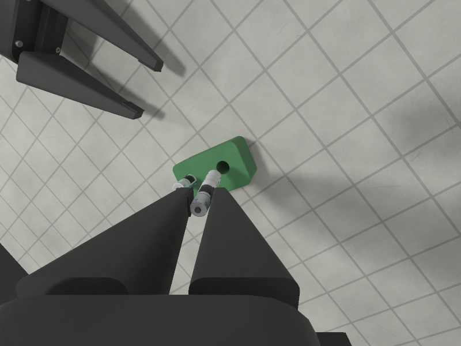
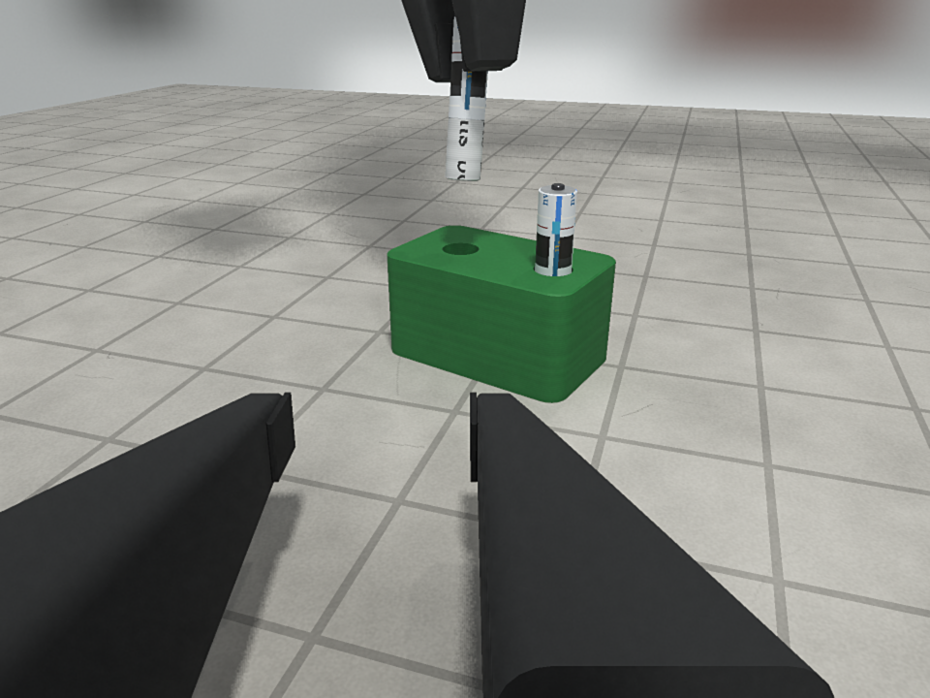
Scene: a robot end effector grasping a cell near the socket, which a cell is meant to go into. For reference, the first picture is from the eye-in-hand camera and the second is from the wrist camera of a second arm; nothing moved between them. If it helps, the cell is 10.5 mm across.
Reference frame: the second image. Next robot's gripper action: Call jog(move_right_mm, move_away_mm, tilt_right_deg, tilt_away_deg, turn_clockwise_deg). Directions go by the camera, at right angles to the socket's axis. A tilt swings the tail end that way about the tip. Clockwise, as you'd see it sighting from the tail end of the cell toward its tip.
jog(-0.6, -0.3, -4, -10, 0)

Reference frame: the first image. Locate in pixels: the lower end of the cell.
[214, 176]

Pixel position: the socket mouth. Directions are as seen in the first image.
[222, 167]

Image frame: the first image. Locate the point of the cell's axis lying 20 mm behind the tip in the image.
[208, 189]

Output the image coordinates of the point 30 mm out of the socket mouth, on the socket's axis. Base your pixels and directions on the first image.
[210, 178]

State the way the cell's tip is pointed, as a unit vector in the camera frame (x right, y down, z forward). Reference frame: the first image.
[0.15, -0.42, 0.89]

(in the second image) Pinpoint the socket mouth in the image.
[460, 248]

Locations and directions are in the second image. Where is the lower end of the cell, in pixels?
[462, 179]

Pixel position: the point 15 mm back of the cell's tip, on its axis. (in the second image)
[466, 126]

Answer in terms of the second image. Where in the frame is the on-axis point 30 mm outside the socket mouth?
[460, 150]

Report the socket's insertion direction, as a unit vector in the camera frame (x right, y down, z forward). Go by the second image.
[0.00, 0.89, 0.45]

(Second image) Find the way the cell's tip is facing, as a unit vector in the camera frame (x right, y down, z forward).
[-0.07, 0.95, 0.30]

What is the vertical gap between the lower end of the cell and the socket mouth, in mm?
21.4 mm

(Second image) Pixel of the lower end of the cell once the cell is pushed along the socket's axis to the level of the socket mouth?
[462, 248]

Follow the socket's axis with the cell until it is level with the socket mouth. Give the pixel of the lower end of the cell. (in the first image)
[222, 168]
